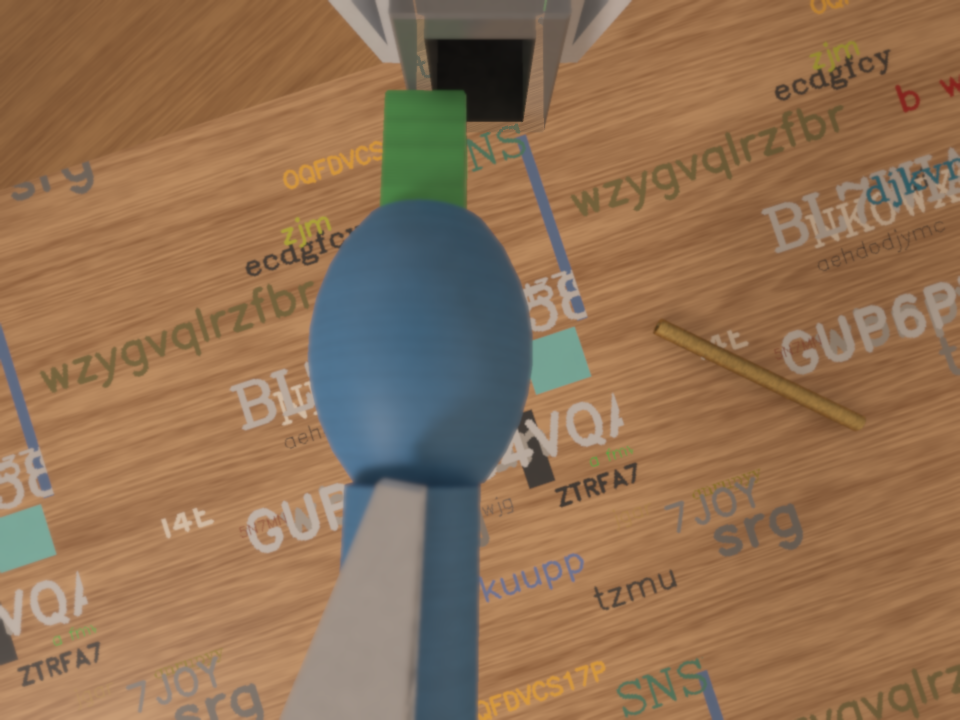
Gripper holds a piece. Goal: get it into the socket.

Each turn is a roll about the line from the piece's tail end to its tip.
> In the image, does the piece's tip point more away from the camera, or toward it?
away
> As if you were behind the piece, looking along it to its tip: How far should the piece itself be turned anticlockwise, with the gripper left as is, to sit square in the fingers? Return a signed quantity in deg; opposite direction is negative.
0
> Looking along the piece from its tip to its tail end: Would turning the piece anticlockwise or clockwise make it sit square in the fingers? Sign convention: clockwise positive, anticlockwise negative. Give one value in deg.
0
